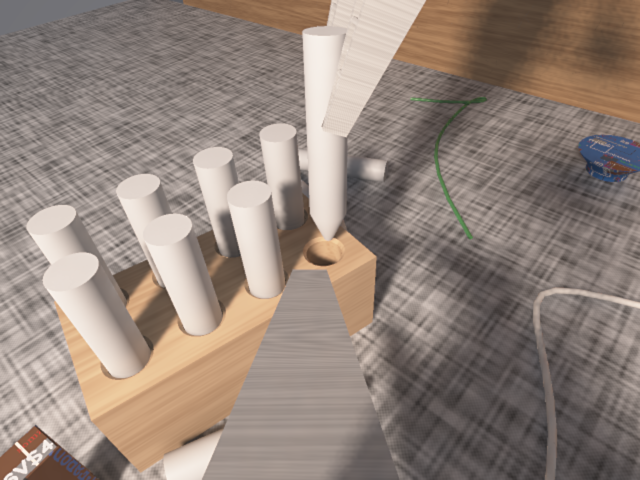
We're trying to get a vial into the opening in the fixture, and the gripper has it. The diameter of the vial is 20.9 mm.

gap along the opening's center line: 7.4 mm
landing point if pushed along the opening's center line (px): [328, 246]
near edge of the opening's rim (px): [324, 263]
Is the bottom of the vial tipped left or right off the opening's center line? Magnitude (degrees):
2° left
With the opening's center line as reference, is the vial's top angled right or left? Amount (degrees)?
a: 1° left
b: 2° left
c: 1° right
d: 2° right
d
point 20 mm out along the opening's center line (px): [322, 226]
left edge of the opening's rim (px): [306, 251]
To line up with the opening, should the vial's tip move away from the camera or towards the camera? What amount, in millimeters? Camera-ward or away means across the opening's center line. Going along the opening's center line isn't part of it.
3.2 mm towards
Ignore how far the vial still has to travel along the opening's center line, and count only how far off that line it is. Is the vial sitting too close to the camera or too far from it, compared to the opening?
Too far
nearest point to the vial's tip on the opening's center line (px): [323, 242]
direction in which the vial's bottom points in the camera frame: [0.02, 0.80, 0.60]
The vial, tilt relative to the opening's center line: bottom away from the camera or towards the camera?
towards
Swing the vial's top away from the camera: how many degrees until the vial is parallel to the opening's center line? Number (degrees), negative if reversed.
-7
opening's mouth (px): [323, 250]
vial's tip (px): [328, 238]
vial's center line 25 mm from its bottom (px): [328, 202]
